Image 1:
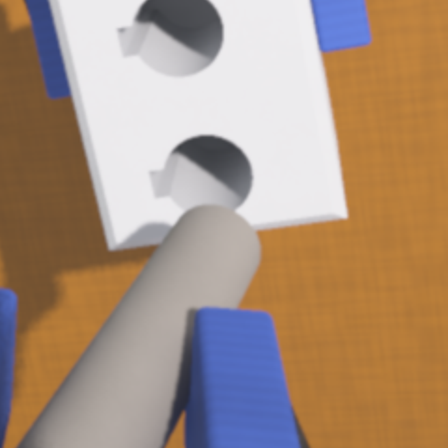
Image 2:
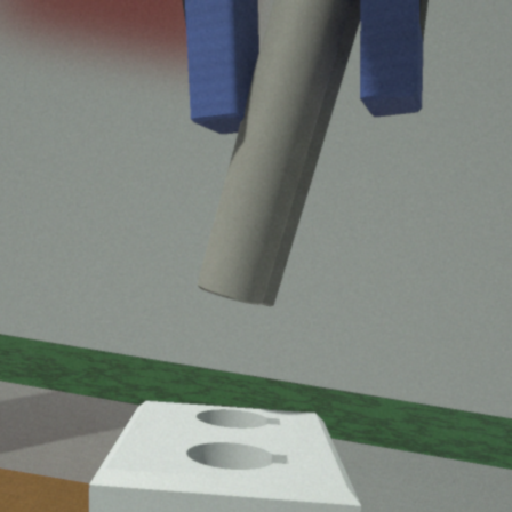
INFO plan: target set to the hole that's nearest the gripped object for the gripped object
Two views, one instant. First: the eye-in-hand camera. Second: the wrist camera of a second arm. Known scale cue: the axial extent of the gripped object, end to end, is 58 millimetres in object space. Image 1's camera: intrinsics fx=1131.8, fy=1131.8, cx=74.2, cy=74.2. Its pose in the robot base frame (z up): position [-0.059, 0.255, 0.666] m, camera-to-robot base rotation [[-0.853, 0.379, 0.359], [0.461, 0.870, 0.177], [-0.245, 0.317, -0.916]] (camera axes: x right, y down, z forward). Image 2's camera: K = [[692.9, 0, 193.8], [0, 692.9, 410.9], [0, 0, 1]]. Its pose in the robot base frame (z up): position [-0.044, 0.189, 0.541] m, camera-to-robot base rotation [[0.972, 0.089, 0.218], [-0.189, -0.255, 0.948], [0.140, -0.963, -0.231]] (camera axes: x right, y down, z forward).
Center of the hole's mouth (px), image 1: [207, 176]
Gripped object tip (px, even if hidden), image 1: [216, 245]
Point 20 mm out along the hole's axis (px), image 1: [198, 233]
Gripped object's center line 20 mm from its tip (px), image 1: [170, 320]
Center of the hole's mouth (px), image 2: [232, 418]
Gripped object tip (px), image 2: [229, 295]
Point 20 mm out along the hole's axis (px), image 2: [240, 307]
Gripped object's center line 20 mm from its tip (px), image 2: [262, 179]
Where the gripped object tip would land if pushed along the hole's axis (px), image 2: [220, 416]
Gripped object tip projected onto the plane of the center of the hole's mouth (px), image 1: [223, 181]
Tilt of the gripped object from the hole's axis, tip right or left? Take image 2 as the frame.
Left
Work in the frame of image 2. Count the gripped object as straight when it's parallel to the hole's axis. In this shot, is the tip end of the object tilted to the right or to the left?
It's tilted to the left.
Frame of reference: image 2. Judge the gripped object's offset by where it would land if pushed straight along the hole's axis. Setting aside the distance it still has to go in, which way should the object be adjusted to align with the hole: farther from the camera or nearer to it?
Nearer
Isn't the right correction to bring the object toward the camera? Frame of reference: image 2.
Yes
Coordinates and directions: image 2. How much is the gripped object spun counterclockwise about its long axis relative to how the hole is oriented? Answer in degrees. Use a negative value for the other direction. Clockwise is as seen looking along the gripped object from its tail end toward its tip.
12
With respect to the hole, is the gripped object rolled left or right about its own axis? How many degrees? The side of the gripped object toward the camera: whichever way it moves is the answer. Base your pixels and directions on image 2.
12° right
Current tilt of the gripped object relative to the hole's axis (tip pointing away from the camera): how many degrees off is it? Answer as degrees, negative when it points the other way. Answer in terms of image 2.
1
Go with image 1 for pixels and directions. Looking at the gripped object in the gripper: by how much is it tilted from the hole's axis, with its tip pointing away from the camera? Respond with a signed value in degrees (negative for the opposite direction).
-3
